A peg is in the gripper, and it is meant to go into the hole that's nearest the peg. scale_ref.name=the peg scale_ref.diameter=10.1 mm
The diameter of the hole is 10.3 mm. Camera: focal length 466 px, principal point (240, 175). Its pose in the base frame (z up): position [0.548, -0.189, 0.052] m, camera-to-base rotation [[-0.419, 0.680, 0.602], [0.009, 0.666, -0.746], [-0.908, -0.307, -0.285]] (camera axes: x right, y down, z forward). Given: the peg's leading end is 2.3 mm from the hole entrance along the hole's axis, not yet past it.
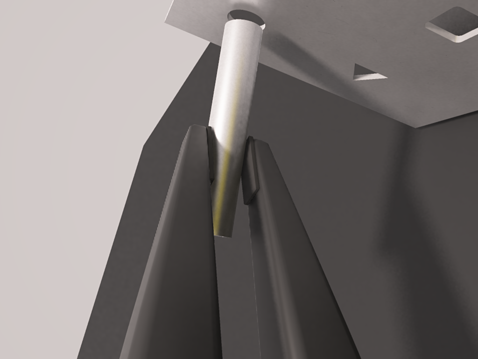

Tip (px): (243, 28)
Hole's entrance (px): (246, 21)
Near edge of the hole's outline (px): (249, 11)
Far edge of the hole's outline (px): (243, 30)
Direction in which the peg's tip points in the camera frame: [0.15, -0.98, 0.15]
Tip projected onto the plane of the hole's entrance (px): (246, 21)

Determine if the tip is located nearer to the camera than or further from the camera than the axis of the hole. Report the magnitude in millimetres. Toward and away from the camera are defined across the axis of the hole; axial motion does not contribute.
0.0 mm

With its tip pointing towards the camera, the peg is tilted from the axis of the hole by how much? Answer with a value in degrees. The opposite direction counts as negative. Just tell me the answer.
2

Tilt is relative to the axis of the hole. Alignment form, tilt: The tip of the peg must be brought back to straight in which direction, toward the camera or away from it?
The tip must be brought back 2° away from the camera.

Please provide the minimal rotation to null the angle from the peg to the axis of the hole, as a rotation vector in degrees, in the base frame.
[5, -5, 1]

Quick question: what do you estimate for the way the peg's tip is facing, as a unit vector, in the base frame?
[-0.64, -0.76, 0.12]

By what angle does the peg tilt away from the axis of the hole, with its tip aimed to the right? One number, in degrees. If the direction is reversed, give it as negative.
-7

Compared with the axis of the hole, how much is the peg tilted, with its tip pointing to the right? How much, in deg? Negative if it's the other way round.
-7

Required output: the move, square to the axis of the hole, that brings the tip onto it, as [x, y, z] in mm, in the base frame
[0.0, 0.0, 0.0]
